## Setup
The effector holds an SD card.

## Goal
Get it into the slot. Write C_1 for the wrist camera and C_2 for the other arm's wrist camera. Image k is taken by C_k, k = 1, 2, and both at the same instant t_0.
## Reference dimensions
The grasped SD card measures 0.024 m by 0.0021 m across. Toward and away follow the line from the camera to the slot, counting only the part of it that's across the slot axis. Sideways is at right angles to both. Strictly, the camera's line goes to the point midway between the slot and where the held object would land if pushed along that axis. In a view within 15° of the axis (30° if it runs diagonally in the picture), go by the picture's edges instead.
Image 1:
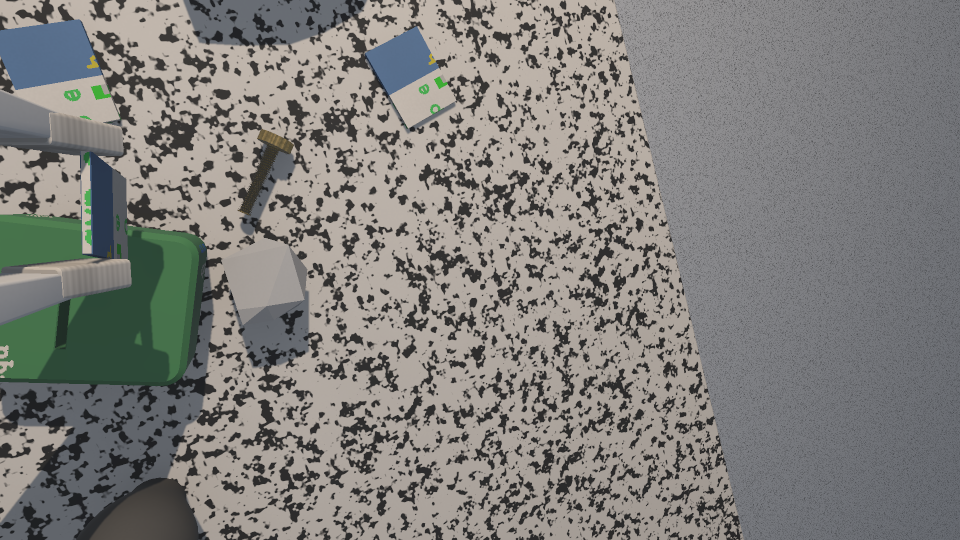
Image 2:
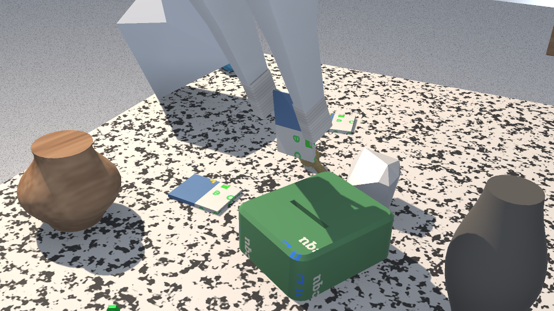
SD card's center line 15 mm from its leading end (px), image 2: (294, 127)
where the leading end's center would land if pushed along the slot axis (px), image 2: (295, 175)
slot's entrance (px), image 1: (63, 308)
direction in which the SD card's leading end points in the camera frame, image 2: [0.08, 0.92, 0.39]
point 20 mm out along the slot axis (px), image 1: (35, 322)
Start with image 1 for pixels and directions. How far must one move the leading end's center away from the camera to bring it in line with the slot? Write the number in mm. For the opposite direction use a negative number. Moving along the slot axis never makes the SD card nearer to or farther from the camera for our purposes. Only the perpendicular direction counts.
26.3
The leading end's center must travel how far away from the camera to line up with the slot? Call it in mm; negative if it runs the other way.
26.3
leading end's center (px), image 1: (123, 220)
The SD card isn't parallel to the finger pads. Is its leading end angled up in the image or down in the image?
down
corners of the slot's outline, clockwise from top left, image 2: (290, 201), (294, 199), (329, 226), (324, 228)
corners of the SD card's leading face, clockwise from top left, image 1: (117, 178), (126, 179), (128, 262), (119, 262)
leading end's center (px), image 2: (296, 156)
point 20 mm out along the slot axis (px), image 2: (311, 175)
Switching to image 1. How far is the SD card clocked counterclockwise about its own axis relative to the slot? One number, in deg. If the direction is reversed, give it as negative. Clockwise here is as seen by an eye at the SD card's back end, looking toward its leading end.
8
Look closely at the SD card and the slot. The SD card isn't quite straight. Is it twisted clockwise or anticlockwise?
anticlockwise
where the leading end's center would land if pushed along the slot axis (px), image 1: (132, 219)
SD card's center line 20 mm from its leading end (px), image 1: (101, 210)
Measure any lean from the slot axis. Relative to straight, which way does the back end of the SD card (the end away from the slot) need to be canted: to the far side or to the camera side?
Far side
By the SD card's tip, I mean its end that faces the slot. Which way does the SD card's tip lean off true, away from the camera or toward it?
Away
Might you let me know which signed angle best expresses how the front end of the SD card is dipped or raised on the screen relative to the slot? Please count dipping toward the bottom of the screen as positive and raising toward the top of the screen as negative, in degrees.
+8°
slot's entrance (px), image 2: (309, 213)
